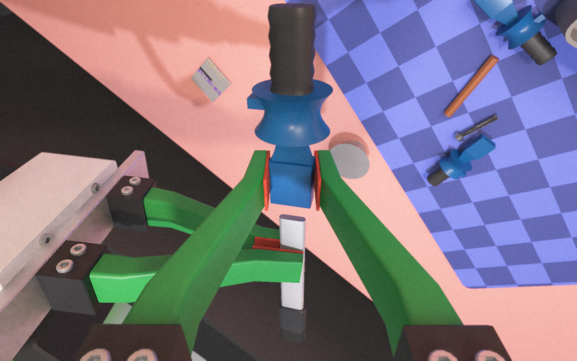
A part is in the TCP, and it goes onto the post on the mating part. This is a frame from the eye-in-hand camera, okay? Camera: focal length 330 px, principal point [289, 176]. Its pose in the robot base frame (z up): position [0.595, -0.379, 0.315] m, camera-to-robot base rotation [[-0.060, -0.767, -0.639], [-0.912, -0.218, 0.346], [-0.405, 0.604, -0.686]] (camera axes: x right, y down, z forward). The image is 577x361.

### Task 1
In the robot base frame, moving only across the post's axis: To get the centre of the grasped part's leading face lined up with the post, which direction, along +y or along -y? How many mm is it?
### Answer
-y, 2 mm
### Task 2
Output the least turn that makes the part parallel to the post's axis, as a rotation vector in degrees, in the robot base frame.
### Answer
[0, 0, 0]
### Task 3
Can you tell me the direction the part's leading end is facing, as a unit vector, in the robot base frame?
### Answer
[-0.99, 0.00, 0.14]
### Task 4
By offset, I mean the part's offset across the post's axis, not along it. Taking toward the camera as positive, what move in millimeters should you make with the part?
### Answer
4 mm
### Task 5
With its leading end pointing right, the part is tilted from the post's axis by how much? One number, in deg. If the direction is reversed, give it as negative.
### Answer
0
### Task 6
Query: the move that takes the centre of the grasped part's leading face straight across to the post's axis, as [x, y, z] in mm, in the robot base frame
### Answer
[0.5, -1.7, 3.7]
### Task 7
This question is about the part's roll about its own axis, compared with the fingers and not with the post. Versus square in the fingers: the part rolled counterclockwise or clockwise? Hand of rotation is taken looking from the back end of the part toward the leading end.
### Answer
clockwise
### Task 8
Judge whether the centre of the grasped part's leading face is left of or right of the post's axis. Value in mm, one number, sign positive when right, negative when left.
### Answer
0
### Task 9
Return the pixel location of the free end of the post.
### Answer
[292, 217]
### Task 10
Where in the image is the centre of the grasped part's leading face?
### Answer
[292, 200]
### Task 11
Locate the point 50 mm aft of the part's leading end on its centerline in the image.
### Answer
[292, 76]
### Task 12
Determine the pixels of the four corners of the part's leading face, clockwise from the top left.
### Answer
[275, 191], [313, 196], [310, 209], [270, 203]
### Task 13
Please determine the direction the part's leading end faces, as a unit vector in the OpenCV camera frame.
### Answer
[0.00, 0.84, 0.54]
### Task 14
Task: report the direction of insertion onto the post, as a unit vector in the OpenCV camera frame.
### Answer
[0.00, 0.84, 0.54]
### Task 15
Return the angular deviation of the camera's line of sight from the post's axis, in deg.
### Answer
50 deg
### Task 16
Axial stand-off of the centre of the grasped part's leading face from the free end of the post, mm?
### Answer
6 mm
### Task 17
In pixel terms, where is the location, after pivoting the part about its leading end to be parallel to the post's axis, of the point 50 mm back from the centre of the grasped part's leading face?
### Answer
[292, 76]
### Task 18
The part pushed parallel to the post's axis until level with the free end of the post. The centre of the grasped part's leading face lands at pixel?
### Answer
[292, 211]
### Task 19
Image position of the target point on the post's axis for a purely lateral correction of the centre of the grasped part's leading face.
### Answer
[292, 206]
